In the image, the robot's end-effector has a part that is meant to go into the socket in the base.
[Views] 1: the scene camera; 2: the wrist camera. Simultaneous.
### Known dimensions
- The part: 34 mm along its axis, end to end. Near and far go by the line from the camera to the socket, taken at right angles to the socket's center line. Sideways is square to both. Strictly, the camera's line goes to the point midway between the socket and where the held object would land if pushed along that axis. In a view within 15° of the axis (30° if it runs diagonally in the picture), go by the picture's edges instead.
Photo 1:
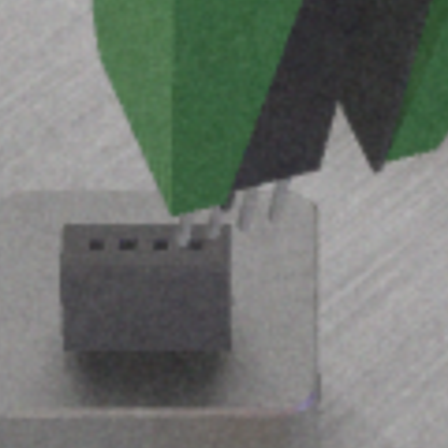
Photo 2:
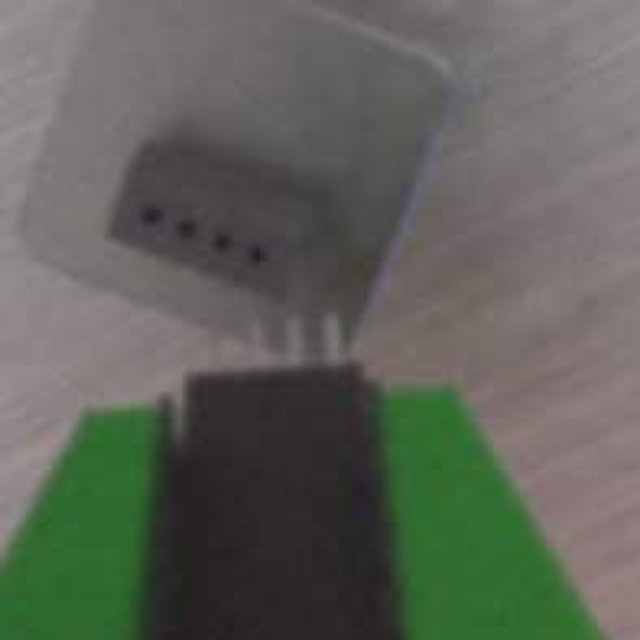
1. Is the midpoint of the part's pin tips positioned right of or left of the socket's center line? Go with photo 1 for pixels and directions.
Right

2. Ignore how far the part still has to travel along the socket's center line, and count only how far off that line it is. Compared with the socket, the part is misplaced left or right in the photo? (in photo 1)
Right

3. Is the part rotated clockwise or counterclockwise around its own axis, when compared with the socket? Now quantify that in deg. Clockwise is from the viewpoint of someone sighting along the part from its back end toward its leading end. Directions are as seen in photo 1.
Counterclockwise, 24°

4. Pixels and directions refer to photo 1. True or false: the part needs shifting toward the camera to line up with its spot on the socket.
False

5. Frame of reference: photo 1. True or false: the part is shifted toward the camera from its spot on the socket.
True

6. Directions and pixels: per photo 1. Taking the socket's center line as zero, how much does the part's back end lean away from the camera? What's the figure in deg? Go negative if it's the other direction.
-12

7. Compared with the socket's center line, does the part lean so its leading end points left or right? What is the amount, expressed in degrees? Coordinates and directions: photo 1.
Left, 9°

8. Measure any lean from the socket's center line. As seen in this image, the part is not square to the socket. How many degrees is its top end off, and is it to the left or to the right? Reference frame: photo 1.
9 degrees, to the right
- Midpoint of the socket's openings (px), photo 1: (145, 244)
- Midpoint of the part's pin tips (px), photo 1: (227, 230)
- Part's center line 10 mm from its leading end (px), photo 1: (246, 152)
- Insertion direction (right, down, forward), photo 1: [0.00, 0.82, 0.57]
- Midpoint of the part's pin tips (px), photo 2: (275, 323)
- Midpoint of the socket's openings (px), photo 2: (204, 236)
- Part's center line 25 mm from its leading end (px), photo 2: (279, 568)
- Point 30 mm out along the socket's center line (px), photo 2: (134, 391)
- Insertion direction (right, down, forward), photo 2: [0.01, -0.35, 0.94]
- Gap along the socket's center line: 3.9 mm
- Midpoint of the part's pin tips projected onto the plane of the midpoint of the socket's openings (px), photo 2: (279, 305)
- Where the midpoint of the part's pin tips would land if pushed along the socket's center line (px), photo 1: (228, 268)

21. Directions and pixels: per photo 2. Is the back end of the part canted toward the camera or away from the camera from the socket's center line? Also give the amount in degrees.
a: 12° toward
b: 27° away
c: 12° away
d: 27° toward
c

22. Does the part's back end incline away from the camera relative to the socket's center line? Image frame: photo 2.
Yes
